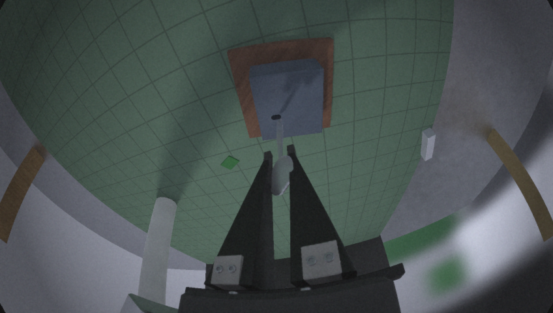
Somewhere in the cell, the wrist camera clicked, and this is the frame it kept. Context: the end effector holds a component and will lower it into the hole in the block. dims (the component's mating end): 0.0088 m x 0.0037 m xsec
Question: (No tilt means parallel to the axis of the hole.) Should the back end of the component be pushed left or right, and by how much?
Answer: Right, 3.5°
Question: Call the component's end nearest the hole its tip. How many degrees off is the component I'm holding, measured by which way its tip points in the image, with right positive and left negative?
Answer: 3.5°
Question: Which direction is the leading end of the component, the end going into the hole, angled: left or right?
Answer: right
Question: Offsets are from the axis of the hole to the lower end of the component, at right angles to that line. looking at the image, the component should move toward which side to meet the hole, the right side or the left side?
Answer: the left side
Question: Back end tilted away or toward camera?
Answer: toward
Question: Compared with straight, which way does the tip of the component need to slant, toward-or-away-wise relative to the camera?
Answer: Toward the camera
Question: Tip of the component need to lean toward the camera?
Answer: Yes
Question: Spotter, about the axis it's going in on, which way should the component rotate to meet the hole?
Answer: Clockwise
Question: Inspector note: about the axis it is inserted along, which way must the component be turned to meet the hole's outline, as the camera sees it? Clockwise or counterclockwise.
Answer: clockwise
